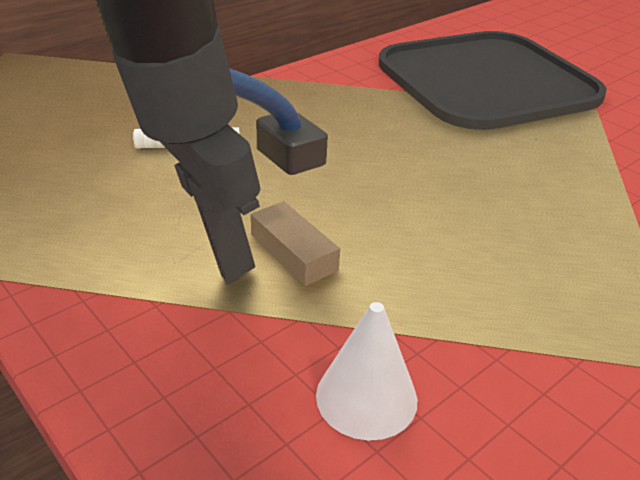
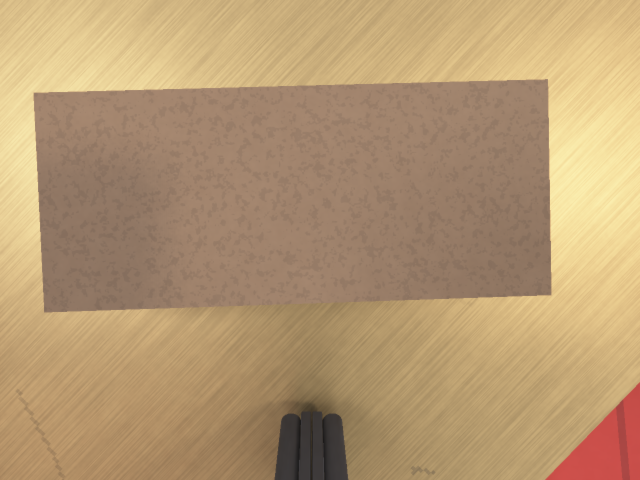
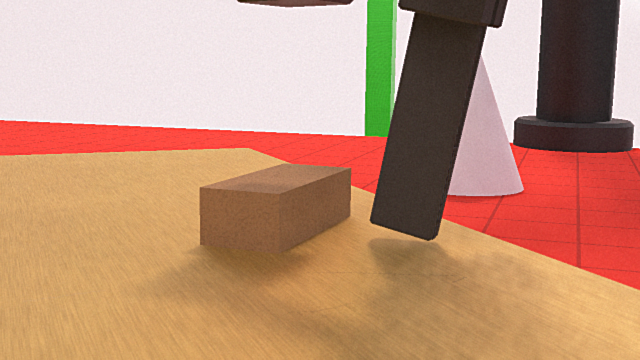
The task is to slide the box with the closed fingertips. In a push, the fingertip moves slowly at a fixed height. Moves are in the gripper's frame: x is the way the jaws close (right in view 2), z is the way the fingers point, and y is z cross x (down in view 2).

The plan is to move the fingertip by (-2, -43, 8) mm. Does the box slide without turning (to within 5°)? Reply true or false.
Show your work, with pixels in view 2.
The push goes from (311, 469) to (300, 226).
In view 2, it goes mostly up.
The center of mass is at (298, 200).
The push's line passes through the center of mass.
Pushing up, through the center of mass, slides it with almost no turn.
Answer: true
